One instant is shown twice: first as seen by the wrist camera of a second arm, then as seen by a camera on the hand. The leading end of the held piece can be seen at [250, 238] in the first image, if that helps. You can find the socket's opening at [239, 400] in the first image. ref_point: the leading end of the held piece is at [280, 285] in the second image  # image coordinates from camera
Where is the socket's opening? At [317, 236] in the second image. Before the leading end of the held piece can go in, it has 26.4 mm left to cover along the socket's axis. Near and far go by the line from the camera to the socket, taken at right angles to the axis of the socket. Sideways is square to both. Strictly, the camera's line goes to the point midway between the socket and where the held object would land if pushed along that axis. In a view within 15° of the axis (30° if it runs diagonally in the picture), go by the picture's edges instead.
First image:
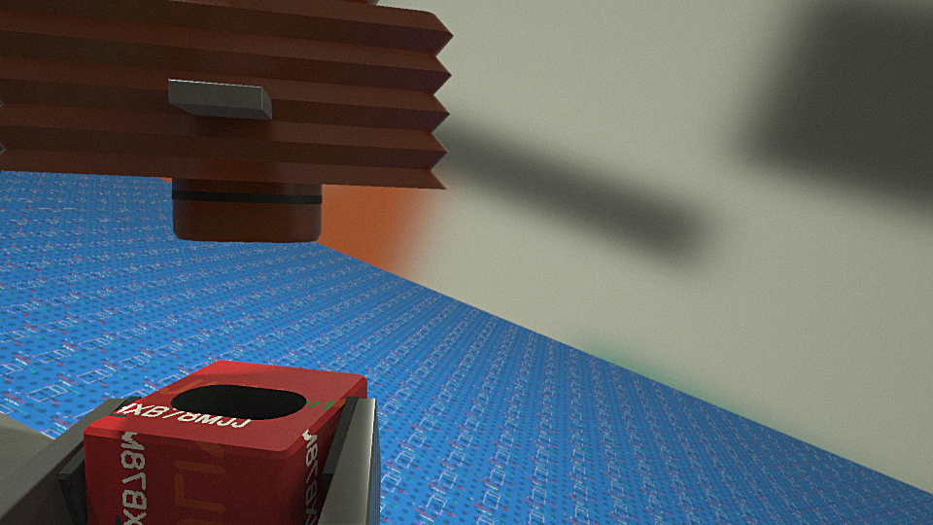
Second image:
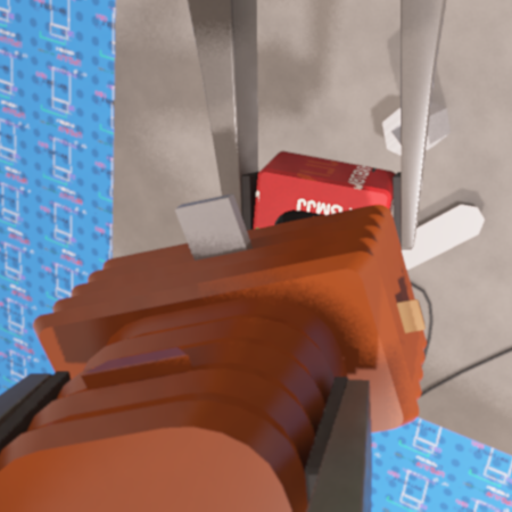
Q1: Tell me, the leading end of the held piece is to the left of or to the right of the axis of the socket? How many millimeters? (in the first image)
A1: right, 1.7 mm
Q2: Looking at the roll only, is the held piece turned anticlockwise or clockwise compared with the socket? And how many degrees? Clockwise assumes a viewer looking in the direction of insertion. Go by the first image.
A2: anticlockwise, 23.2°
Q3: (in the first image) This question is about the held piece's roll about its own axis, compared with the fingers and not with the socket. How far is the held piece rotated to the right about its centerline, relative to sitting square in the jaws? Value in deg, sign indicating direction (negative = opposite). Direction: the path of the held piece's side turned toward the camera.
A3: 13.4
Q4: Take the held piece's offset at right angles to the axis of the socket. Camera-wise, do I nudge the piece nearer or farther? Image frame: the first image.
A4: farther
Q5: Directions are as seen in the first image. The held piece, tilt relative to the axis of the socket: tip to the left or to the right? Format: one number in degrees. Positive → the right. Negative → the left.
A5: 0.0
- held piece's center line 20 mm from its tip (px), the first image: [249, 105]
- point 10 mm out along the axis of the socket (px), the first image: [239, 340]
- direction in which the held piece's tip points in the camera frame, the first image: [-0.04, 0.99, 0.13]
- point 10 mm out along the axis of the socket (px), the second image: [308, 253]
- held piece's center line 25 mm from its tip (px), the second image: [239, 354]
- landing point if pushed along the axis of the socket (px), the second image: [309, 235]
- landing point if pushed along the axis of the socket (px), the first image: [250, 402]
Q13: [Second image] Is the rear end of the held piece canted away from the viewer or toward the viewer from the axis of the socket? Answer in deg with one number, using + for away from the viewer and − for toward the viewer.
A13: 0.0
